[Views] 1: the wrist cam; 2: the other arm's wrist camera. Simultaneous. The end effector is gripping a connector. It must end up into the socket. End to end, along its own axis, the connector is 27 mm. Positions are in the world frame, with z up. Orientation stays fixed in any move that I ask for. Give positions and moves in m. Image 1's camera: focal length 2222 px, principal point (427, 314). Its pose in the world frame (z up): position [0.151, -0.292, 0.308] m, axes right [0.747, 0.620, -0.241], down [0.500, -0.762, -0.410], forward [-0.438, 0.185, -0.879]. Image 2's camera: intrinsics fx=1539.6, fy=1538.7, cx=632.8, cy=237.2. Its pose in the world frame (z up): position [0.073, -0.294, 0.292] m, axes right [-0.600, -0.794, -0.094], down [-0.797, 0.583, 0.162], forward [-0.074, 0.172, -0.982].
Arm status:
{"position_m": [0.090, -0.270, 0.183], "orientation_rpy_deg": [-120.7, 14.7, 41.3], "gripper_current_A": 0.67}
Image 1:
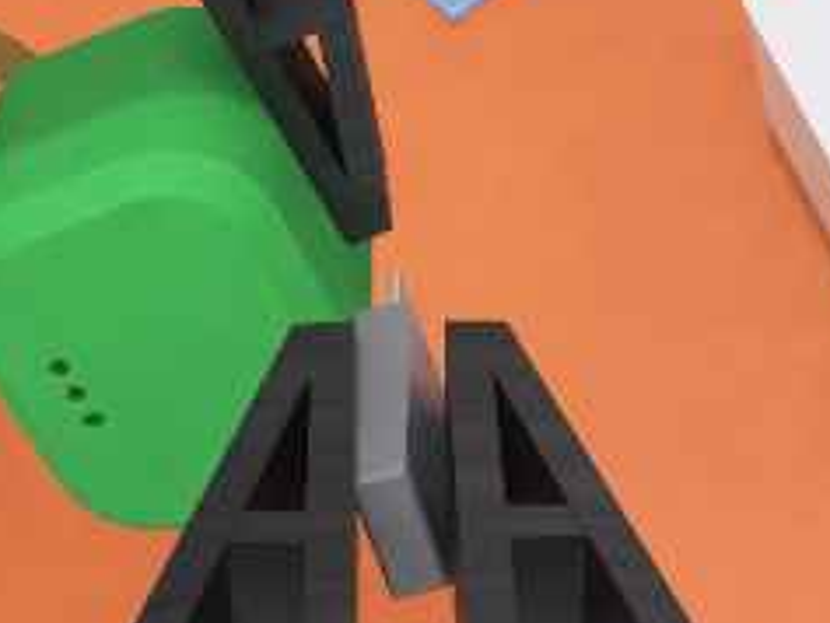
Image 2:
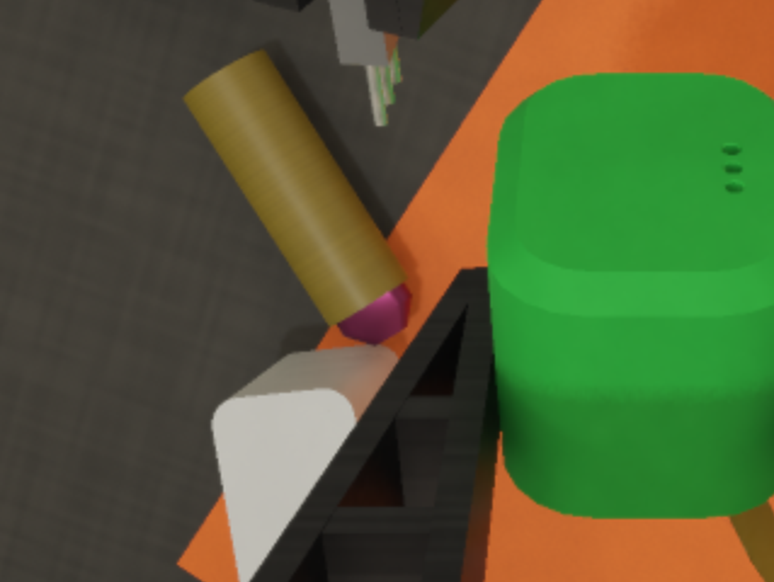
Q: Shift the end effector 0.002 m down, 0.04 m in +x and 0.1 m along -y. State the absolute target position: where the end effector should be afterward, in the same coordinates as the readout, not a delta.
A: [0.130, -0.370, 0.181]
